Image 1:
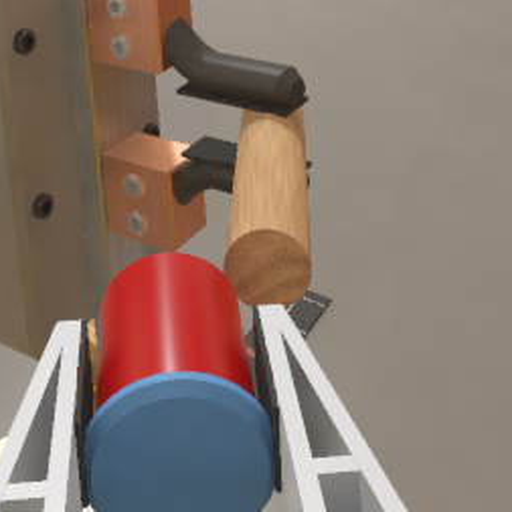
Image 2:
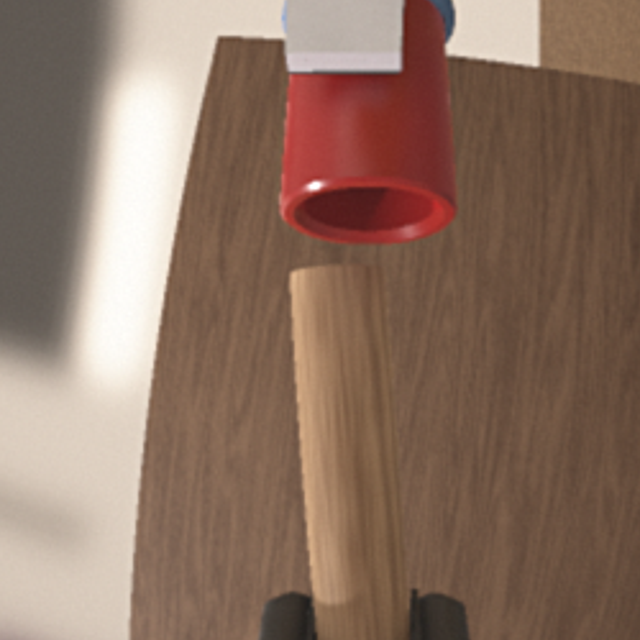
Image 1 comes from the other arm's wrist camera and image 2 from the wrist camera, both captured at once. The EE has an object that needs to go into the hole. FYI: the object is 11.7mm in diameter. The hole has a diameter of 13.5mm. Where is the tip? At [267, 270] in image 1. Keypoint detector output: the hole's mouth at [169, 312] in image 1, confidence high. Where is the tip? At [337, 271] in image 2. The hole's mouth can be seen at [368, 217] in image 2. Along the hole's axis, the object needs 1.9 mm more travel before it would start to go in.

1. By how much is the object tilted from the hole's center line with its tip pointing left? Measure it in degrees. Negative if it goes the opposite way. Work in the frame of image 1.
8
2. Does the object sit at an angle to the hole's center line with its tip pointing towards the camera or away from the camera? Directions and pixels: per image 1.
Towards
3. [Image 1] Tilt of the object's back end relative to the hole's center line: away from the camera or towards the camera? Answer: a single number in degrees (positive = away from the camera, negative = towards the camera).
5
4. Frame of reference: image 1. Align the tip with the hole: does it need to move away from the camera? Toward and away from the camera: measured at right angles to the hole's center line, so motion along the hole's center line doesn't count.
Yes
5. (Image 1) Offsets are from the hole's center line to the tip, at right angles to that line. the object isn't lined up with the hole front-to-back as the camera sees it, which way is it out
forward, toward the camera
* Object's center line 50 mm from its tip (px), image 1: [272, 129]
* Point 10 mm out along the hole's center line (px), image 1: [166, 269]
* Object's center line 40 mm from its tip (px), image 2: [360, 587]
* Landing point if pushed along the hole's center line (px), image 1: [269, 278]
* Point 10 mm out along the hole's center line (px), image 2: [368, 313]
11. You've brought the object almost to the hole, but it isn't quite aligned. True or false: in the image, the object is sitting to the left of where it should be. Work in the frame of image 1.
False
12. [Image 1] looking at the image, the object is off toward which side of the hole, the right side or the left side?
the right side
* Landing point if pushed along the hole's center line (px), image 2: [338, 257]
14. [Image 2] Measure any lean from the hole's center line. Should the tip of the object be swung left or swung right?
It should be swung right.
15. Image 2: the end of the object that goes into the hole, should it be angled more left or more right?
right
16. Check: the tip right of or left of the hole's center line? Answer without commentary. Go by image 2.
Left
